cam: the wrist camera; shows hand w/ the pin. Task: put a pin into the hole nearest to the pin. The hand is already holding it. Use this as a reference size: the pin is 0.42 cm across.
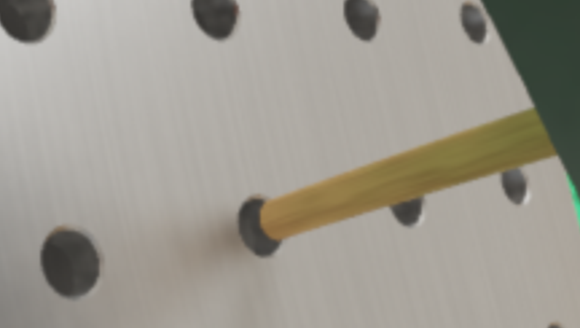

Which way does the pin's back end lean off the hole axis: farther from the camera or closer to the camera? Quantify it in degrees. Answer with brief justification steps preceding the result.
If it were straight, the pin would be seen about 42° from end-on
It's seen about 37° from end-on
Its back end leans 42 - 37 = 5° closer to the camera, so its tip points farther from the camera
Answer: 5° closer

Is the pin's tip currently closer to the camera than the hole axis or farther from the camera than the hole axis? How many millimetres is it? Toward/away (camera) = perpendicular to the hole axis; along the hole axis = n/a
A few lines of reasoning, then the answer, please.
Tip at [275, 219], hole at [263, 226]
Gap along the axis ≈ 2.2 mm
Pushed straight in, it lands at [262, 224]
Its miss has a component of 0.1 px closer to the camera
Scale that way ≈ 7.15 px/mm
Offset = 0.1 / 7.15 = 0.0 mm
Answer: 0.0 mm

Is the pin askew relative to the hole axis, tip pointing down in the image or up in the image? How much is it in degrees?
1° up

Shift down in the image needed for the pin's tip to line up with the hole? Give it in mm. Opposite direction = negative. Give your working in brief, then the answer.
Tip at [275, 219], hole at [263, 226]
Gap along the axis ≈ 2.2 mm
Pushed straight in, it lands at [262, 224]
Its miss has a component of 1.5 px up in the image
Scale that way ≈ 9.74 px/mm
Offset = 1.5 / 9.74 = 0.2 mm
Answer: 0.2
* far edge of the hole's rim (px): [282, 218]
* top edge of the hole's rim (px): [253, 198]
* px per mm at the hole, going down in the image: 9.7
